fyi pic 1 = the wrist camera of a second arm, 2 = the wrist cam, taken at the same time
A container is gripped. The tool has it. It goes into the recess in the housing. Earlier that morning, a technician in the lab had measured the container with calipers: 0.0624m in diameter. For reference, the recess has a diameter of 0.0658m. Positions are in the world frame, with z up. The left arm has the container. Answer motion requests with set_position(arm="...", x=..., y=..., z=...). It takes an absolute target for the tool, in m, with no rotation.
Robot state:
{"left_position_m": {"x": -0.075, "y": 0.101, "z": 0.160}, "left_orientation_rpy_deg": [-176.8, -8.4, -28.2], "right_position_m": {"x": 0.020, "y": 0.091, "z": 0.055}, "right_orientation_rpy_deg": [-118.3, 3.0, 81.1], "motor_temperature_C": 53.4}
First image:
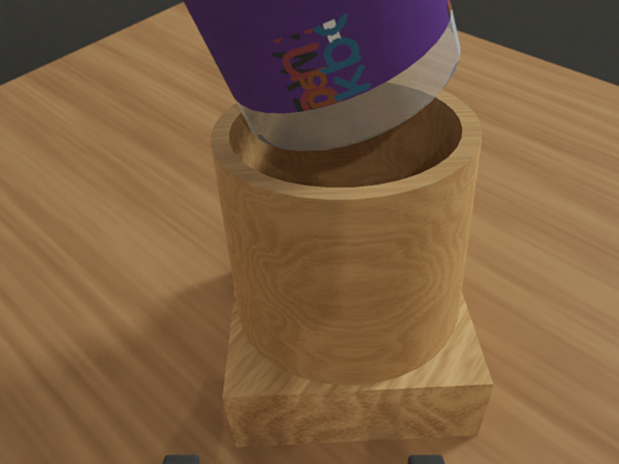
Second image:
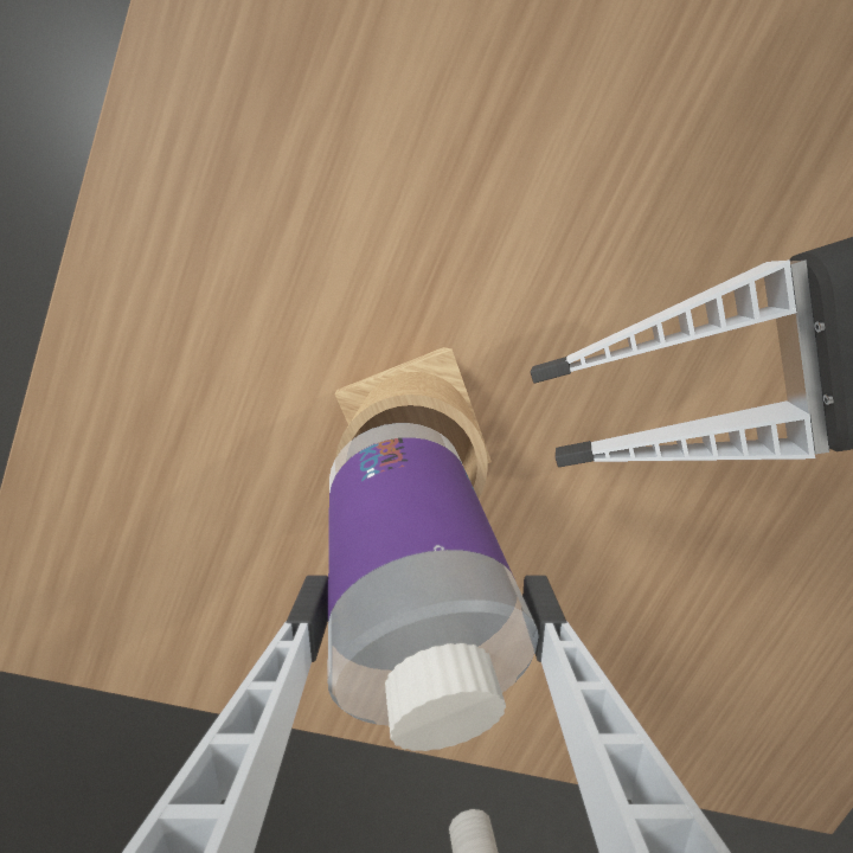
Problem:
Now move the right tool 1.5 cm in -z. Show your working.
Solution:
Now at {"x": 0.020, "y": 0.091, "z": 0.055}
Move by {"x": 0.000, "y": 0.000, "z": -0.015}
x: 0.020 + 0.000 = 0.020
y: 0.091 + 0.000 = 0.091
z: 0.055 - 0.015 = 0.040
Answer: set_position(arm="right", x=0.020, y=0.091, z=0.040)
